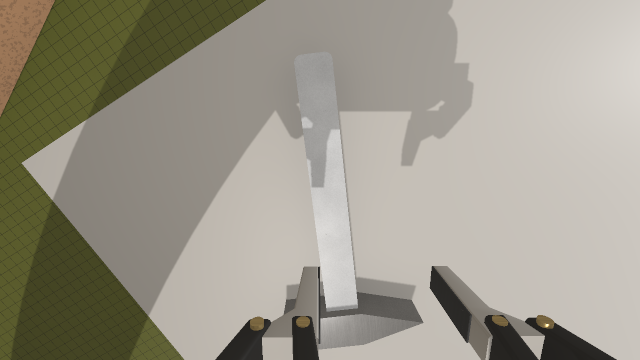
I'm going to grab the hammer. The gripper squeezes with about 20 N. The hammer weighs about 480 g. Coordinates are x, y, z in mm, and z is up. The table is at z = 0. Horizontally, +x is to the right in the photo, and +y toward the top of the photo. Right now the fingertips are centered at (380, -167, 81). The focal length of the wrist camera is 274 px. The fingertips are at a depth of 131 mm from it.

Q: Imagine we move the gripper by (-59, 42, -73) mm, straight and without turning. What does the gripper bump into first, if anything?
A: The hammer

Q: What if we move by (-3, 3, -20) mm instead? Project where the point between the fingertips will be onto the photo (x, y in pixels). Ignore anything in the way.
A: (362, 252)

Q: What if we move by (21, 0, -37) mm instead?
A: (397, 243)

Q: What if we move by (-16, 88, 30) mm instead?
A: (354, 70)
